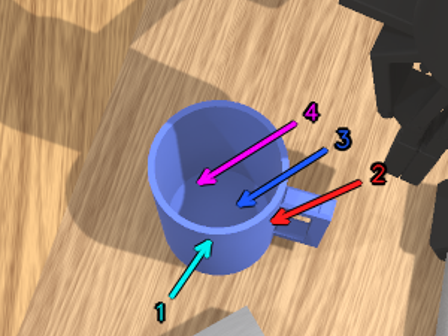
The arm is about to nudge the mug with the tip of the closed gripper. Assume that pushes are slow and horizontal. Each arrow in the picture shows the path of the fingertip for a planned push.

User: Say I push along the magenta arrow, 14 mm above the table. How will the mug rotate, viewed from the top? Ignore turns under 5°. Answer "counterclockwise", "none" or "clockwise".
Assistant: counterclockwise
